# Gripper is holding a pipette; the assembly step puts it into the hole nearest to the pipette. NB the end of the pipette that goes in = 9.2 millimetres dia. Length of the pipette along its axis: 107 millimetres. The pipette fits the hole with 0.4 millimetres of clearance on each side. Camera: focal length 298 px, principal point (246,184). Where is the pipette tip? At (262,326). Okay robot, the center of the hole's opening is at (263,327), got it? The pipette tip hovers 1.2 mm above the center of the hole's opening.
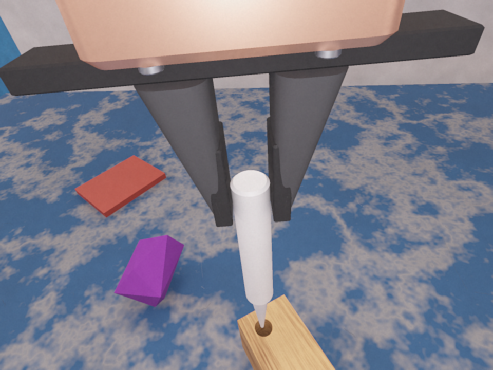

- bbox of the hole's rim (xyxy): [254, 318, 272, 336]
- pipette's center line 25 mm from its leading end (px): (260,304)
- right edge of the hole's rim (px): (272,326)
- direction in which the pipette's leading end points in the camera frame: [0.07, 0.75, 0.65]
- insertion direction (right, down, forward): [0.07, 0.75, 0.65]
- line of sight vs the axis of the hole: 23.4 degrees
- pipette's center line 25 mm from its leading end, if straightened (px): (260,304)
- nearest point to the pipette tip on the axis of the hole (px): (263,326)
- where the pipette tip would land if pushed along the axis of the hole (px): (262,327)

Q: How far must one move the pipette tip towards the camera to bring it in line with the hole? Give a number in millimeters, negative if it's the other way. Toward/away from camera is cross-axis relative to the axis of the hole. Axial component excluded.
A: 0.4

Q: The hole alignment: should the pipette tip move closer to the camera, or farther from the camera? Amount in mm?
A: 0.4 mm closer

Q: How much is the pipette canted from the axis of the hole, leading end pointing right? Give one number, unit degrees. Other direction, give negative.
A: 0.0

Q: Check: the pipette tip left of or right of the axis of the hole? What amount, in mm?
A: 0.7 mm left

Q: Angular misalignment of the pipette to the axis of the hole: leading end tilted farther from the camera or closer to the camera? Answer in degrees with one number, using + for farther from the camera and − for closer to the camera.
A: 0.0
